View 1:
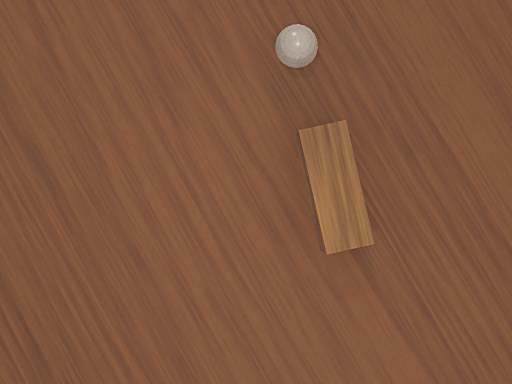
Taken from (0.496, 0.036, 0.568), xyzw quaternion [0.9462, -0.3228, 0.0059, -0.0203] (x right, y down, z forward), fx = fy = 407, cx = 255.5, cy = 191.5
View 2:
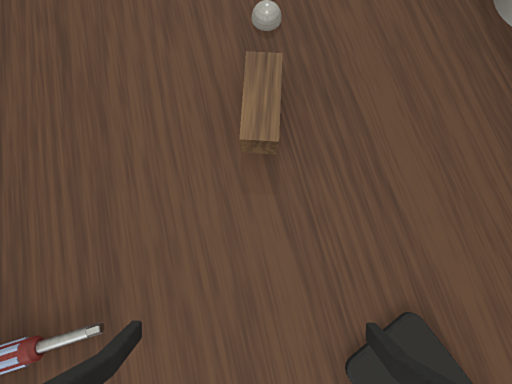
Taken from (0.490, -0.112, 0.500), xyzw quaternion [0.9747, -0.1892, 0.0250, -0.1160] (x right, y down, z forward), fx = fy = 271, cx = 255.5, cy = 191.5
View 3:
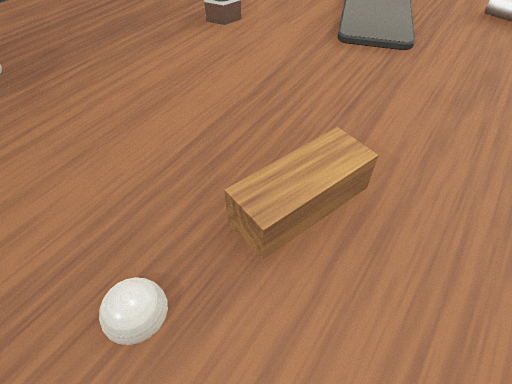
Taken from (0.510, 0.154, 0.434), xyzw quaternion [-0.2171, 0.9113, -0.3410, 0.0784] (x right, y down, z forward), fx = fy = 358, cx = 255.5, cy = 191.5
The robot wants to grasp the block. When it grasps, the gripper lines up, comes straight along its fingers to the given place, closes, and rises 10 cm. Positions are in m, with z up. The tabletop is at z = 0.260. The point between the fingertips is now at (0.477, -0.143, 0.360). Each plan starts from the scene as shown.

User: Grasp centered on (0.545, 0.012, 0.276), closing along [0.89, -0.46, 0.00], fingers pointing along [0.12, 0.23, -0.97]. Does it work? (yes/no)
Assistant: yes

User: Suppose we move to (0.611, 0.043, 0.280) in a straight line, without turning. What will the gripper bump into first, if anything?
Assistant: The block

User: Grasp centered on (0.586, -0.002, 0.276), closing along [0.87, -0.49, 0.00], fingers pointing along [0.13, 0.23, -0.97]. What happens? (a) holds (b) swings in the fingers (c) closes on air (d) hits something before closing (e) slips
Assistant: d

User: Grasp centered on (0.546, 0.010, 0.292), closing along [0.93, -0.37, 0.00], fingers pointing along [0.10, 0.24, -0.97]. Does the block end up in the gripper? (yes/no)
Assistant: no

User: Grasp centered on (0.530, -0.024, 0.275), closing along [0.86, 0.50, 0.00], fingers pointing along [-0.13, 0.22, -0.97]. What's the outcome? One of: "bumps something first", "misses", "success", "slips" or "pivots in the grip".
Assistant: slips

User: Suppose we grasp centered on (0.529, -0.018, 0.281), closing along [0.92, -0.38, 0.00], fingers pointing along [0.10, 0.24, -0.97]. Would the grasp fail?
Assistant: No.

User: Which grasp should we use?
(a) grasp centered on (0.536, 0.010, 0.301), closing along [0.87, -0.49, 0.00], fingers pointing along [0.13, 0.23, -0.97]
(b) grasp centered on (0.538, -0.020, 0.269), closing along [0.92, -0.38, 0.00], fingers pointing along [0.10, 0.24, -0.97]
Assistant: (b)

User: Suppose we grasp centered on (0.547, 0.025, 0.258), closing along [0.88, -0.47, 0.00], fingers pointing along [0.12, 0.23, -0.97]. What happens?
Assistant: A finger hits the table on the way in.

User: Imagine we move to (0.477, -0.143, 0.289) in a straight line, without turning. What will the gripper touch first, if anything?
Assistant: Nothing
